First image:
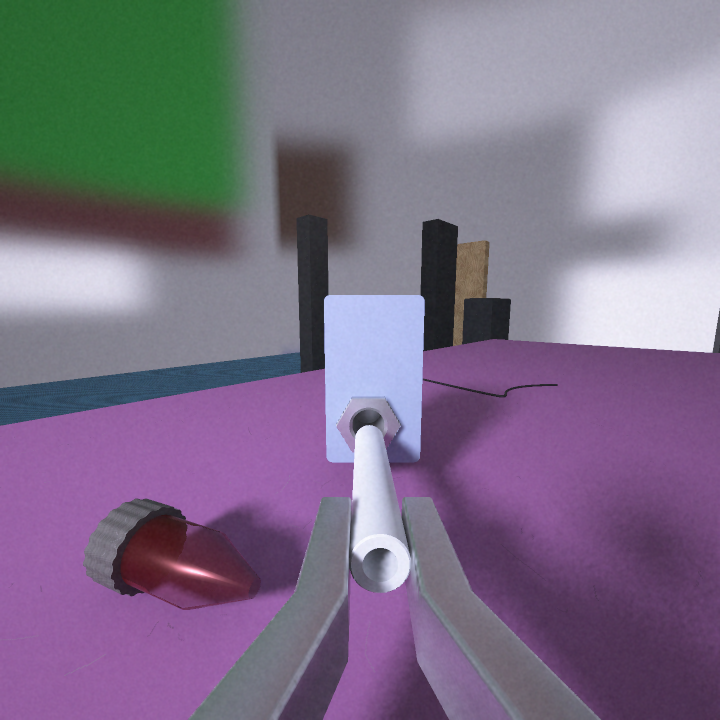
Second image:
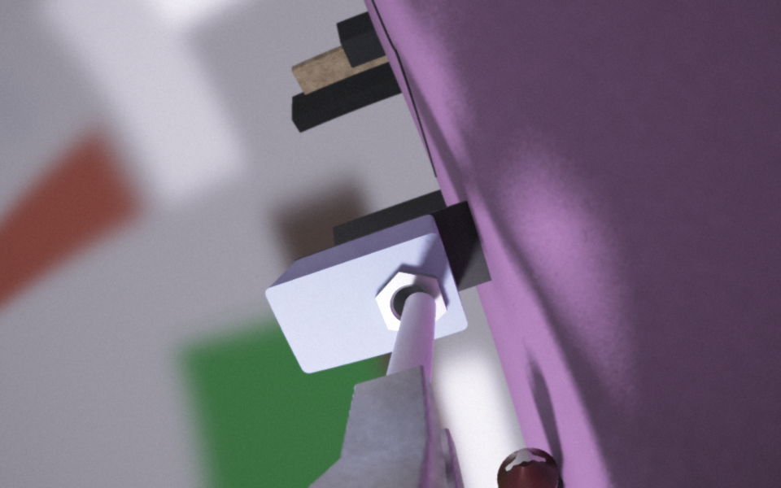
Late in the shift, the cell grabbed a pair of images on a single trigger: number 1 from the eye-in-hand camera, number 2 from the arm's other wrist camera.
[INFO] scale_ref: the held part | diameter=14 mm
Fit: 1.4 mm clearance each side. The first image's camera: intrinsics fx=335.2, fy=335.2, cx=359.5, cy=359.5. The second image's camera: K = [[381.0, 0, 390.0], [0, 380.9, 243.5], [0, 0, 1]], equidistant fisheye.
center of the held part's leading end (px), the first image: (369, 439)
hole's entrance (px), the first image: (368, 426)
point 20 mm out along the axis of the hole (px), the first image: (369, 441)
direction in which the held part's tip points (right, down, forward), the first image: [0.00, -0.07, 1.00]
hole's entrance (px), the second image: (411, 304)
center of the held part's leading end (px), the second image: (420, 306)
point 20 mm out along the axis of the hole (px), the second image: (410, 324)
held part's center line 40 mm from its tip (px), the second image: (412, 356)
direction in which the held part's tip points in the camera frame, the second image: [0.14, -0.27, 0.95]
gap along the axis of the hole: 6.5 mm
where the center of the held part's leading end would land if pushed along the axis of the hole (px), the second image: (420, 301)
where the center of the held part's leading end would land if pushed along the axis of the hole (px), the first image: (368, 434)

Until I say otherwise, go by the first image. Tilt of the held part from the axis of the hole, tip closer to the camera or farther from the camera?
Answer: farther

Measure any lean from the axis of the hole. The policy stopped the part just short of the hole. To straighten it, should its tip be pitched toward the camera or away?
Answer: Its tip should be pitched toward the camera.

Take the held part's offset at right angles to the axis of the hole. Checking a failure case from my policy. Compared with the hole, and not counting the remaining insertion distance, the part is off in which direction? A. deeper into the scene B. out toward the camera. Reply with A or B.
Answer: A

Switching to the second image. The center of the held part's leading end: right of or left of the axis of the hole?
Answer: right
